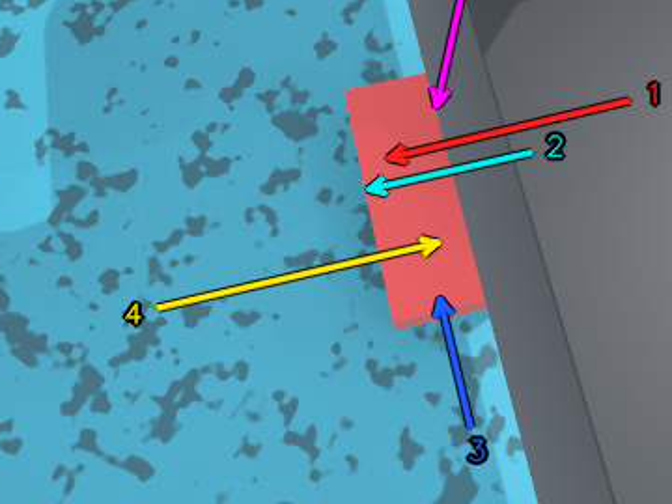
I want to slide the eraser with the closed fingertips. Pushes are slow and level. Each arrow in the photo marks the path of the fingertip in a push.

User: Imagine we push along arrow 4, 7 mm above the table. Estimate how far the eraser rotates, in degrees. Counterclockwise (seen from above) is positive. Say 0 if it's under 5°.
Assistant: 41
